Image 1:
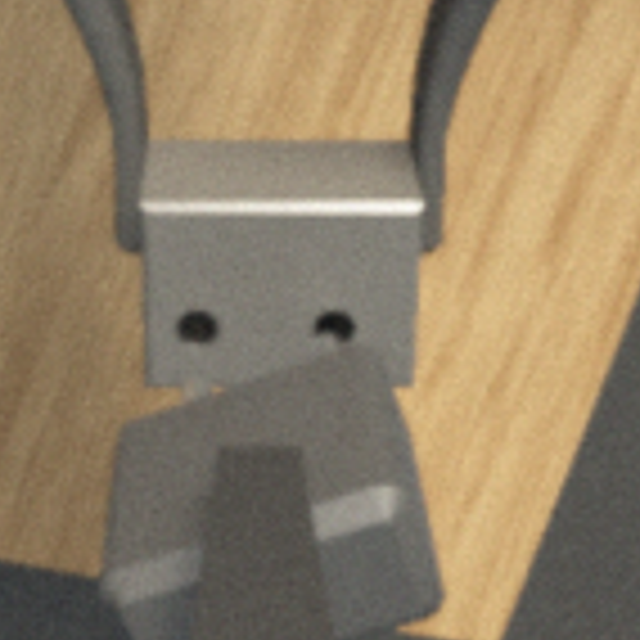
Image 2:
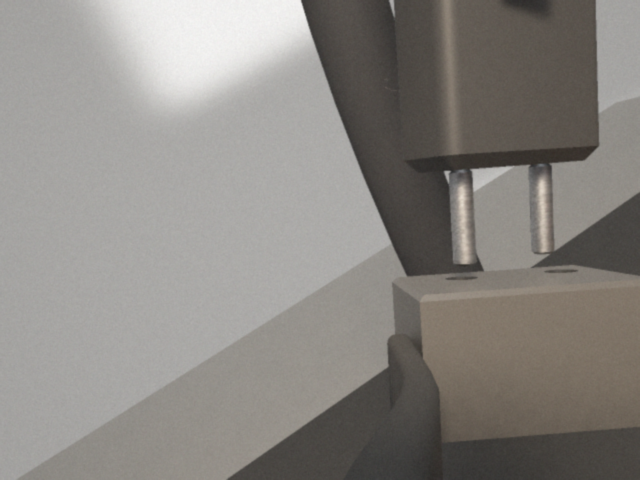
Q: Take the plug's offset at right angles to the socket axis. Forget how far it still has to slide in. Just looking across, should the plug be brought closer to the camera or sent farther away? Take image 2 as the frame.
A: closer
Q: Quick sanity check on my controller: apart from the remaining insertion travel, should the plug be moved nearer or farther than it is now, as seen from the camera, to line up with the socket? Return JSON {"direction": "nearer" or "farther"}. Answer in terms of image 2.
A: {"direction": "nearer"}
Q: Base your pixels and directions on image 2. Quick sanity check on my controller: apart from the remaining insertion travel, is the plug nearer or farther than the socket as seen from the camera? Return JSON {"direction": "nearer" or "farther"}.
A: {"direction": "farther"}
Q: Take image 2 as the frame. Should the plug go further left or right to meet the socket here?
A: right
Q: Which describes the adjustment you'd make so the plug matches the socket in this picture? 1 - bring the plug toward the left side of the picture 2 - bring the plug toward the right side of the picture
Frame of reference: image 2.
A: 2
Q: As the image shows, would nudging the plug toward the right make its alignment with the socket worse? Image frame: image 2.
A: No
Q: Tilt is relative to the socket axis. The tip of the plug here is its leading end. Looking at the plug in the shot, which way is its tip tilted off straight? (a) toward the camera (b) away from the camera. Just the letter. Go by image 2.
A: b
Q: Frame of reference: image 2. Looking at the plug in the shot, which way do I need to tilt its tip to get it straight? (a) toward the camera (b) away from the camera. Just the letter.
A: a
